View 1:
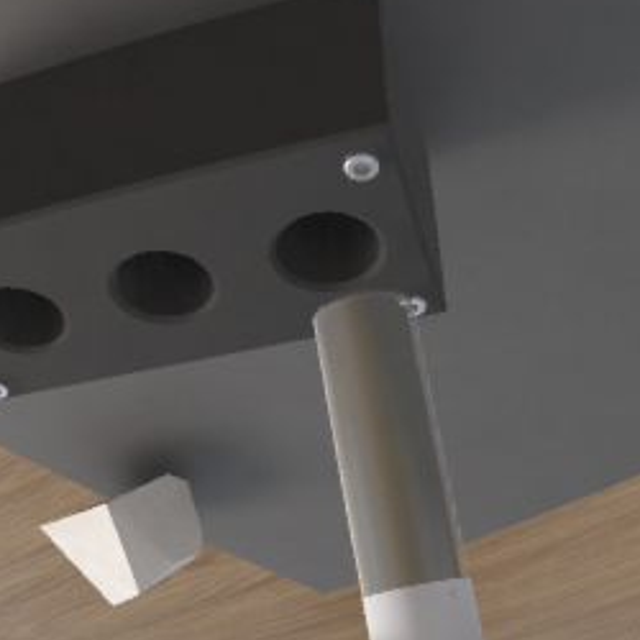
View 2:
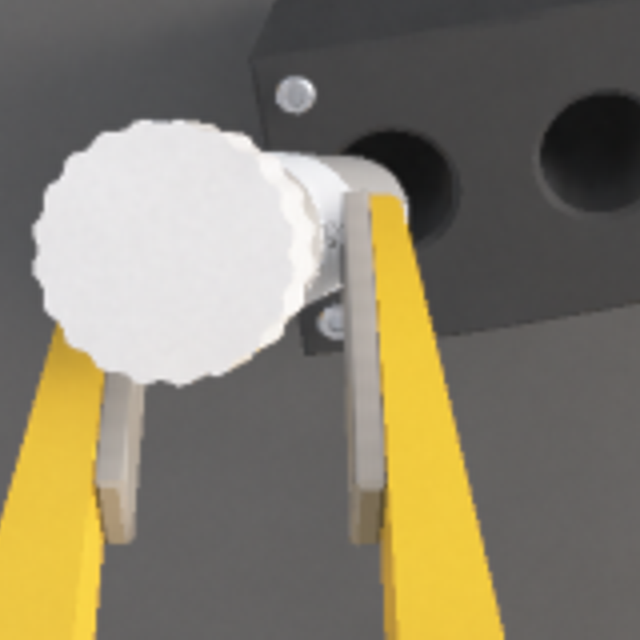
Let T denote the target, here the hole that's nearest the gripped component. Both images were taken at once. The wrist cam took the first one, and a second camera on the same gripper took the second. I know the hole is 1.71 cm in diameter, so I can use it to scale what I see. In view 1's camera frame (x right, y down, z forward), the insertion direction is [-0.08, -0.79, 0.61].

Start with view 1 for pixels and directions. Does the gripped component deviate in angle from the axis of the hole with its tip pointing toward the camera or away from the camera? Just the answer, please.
toward
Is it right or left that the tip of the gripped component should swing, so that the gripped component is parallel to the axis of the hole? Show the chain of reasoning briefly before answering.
Tip at [362, 307]
30 mm back along its center line: [398, 497]
If it were straight, that would be at [371, 477]
The difference has a component of 28.0 px right
At about 7.12 px/mm, that's 28.0 / 7.12 = 3.9 mm
Its back end leans asin(3.9 / 30) = 7° that way, so its tip points left
Final answer: right
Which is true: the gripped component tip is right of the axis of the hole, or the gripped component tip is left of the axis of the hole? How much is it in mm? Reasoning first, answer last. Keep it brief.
Tip at [362, 307], hole at [327, 253]
Gap along the axis ≈ 11.3 mm
Pushed straight in, it lands at [359, 253]
Its miss has a component of 31.5 px right
Scale that way ≈ 6.2 px/mm
Offset = 31.5 / 6.2 = 5.1 mm
Final answer: right, 5.1 mm
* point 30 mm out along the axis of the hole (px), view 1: [331, 409]
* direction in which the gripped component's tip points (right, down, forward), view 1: [-0.19, -0.93, 0.33]
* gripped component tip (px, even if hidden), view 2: [348, 216]
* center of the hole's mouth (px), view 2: [390, 192]
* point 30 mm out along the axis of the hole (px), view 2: [384, 276]
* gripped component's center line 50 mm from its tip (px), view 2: [269, 232]
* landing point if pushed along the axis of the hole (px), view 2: [352, 188]
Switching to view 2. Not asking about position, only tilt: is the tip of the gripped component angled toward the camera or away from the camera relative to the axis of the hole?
away
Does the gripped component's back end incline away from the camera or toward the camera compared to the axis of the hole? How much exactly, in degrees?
toward, 18°
